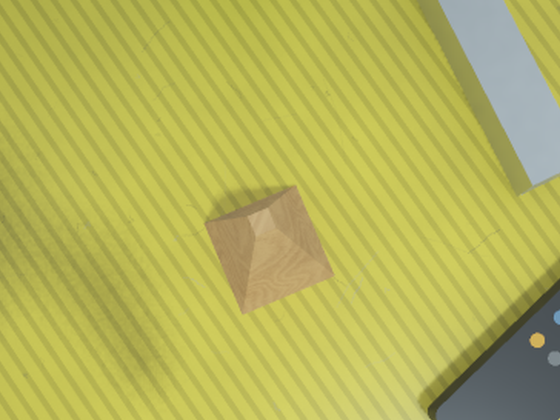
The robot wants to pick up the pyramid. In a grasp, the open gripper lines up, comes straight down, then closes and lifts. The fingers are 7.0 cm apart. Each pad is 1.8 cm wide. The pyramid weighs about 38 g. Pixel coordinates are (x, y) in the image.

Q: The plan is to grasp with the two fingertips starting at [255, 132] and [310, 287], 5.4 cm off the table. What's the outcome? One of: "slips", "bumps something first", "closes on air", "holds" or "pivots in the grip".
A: holds
